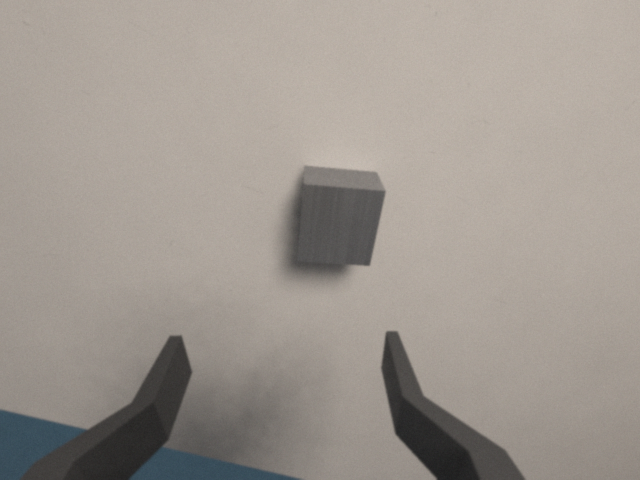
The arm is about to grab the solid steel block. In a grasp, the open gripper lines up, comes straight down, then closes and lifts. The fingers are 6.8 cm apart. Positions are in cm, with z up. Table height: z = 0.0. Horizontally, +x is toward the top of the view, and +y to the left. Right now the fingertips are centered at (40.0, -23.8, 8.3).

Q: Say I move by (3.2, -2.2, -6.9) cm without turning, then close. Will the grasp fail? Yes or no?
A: No

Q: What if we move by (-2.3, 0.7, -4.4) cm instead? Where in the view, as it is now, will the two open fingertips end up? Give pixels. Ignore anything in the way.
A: (210, 315) and (349, 312)

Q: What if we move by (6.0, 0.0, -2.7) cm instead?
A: (176, 159) and (385, 157)
